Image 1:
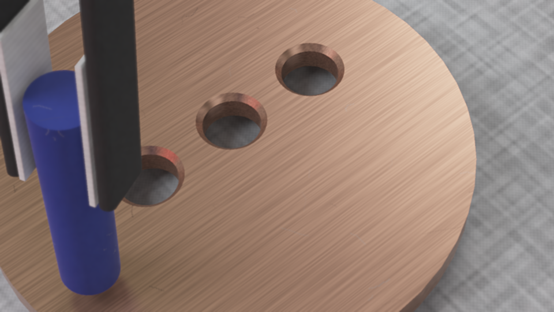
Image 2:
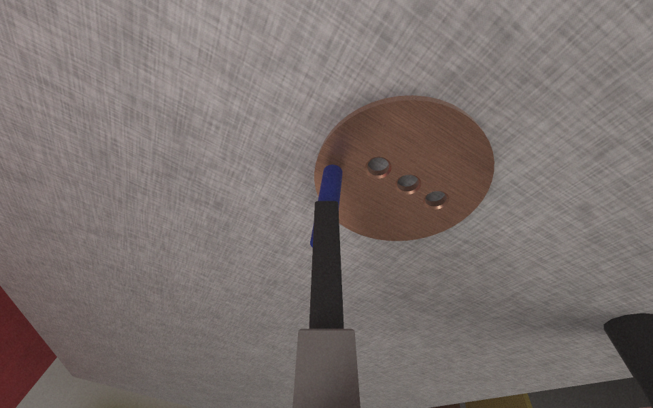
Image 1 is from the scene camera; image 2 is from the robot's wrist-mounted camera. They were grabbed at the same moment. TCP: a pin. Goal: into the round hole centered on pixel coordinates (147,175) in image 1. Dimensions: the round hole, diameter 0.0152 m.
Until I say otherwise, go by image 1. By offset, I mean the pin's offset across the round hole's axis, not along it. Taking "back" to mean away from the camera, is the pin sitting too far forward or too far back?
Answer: too far forward
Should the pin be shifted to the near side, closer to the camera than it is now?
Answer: No
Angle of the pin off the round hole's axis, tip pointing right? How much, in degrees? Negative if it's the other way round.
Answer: -5
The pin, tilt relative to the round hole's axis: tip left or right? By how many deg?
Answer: Left, 5°
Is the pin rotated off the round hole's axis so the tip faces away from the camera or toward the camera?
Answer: Away
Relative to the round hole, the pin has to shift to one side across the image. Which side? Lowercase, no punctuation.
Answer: right
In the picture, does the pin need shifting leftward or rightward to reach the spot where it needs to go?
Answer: It needs shifting rightward.
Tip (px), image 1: (90, 268)
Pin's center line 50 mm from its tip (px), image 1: (67, 137)
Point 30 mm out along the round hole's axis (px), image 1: (130, 99)
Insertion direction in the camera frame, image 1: [0.03, 0.58, 0.81]
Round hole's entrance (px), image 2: (378, 168)
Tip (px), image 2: (332, 172)
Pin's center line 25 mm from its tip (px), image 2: (329, 197)
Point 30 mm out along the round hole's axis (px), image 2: (378, 195)
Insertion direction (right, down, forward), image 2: [0.14, -0.67, 0.73]
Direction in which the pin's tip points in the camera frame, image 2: [0.11, -0.73, 0.68]
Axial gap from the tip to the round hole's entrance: 6.7 mm
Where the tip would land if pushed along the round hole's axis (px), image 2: (334, 167)
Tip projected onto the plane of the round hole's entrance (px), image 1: (95, 282)
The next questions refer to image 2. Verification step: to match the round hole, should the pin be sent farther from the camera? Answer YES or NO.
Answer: NO
